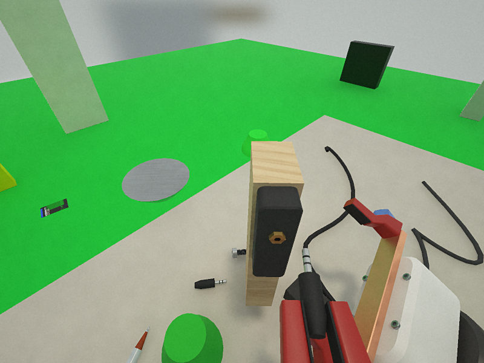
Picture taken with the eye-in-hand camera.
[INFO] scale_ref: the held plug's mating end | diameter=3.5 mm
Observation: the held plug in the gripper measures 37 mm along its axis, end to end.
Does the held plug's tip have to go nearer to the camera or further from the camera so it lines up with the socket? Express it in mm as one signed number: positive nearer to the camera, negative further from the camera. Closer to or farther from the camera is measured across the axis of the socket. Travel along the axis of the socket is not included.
-7.4
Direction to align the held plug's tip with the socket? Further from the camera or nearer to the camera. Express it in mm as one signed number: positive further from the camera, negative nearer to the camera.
7.4
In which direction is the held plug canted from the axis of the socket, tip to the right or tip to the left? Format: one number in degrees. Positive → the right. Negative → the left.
5
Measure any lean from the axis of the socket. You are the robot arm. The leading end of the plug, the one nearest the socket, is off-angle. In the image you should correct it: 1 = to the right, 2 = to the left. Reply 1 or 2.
2
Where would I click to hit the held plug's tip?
[305, 249]
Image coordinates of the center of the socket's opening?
[277, 239]
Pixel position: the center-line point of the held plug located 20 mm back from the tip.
[310, 290]
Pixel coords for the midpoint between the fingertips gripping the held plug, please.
[312, 305]
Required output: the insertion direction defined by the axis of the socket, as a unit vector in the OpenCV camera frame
[0.02, -0.66, 0.75]
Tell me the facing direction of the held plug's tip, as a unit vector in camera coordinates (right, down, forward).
[0.10, -0.66, 0.75]
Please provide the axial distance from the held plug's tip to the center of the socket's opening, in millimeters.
12.5
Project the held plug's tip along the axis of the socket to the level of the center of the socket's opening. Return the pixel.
[300, 228]
